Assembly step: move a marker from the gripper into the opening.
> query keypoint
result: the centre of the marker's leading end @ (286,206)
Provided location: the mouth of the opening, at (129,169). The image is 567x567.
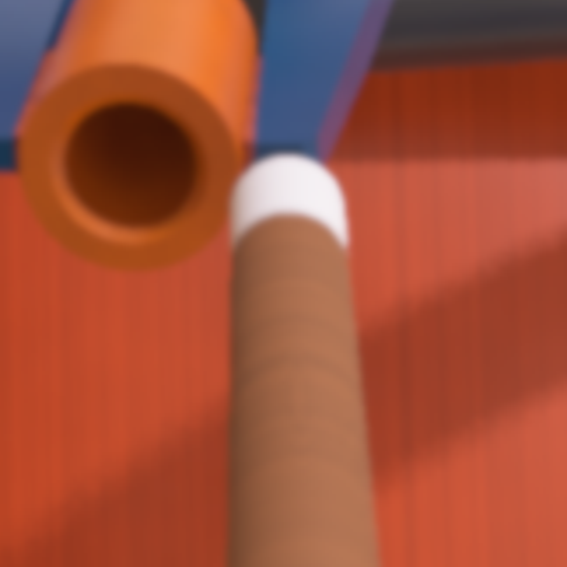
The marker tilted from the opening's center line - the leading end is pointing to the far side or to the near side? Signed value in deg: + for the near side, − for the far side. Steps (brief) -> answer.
If it were straight, the marker would be seen about 22° from end-on
It's seen about 23° from end-on
Its back end leans 23 - 22 = 1° to the far side, so its leading end points to the near side
Answer: 1
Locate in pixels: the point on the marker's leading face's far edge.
(279,247)
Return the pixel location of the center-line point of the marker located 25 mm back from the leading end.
(291,310)
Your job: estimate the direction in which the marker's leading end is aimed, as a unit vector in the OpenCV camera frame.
[-0.07, -0.52, 0.85]
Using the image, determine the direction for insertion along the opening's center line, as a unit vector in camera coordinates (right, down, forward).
[-0.03, -0.51, 0.86]
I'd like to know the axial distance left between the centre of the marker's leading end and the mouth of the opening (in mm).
6.1
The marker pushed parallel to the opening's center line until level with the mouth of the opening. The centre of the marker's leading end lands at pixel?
(288,185)
